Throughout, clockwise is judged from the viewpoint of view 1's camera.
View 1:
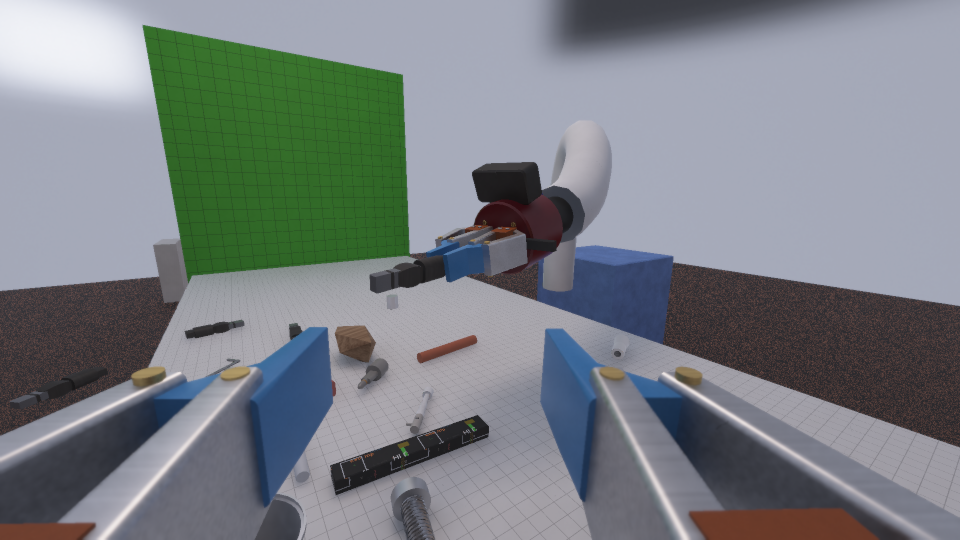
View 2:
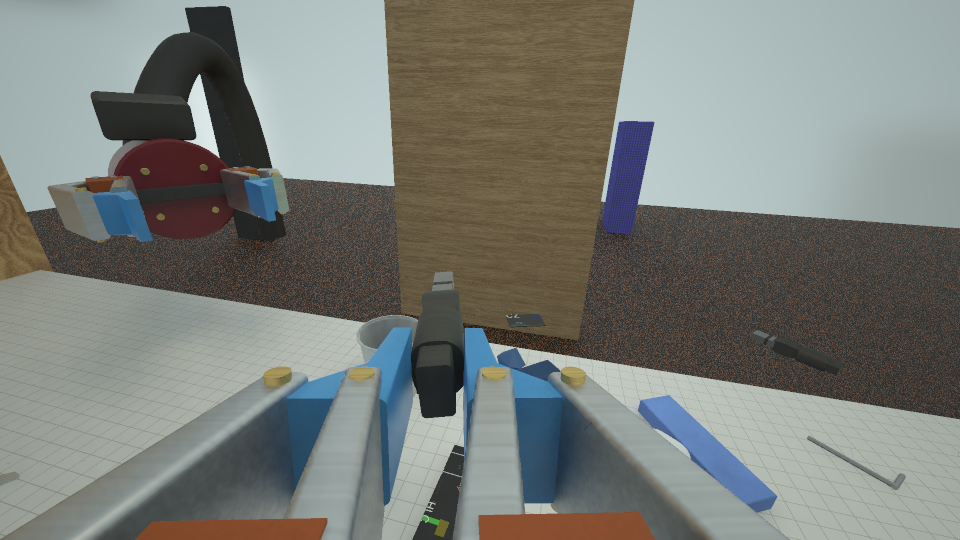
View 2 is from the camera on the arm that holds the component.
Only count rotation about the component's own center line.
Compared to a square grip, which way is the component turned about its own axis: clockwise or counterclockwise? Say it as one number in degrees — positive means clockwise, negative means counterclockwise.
+5.5
